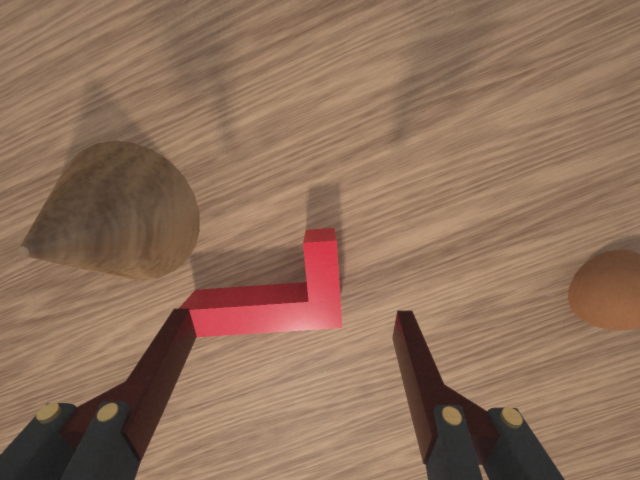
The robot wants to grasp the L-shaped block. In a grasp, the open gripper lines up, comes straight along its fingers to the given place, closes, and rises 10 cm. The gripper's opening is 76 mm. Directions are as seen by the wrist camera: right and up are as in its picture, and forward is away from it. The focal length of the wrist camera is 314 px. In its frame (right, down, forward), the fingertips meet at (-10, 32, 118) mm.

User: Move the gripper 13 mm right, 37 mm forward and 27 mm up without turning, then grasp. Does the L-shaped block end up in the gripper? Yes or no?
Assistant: No

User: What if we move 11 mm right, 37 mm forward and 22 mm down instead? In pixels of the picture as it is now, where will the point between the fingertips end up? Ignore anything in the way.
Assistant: (323, 348)

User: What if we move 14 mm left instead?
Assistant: (257, 324)

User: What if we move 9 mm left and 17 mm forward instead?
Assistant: (276, 313)

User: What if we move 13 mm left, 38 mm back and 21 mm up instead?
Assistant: (230, 280)
